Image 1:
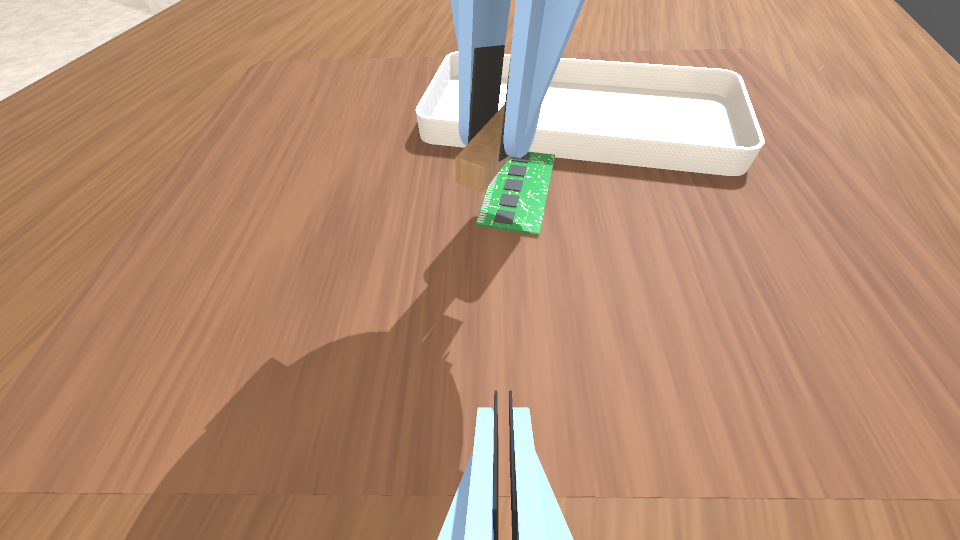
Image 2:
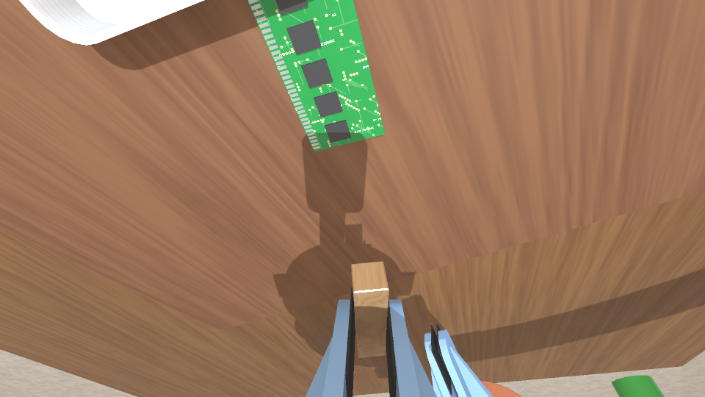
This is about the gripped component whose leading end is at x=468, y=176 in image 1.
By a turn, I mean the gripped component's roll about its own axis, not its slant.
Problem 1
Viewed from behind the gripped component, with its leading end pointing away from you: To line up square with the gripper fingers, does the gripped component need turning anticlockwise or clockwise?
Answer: clockwise

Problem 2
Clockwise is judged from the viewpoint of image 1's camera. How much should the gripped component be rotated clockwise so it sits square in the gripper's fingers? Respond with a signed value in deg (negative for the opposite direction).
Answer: -6.3

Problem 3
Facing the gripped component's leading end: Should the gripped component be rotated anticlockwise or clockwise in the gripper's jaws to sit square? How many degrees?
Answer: anticlockwise, 6.3 degrees

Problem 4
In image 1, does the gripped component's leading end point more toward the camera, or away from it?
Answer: toward

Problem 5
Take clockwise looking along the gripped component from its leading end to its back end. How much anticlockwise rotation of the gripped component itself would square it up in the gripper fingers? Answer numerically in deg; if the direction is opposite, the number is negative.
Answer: 6.3
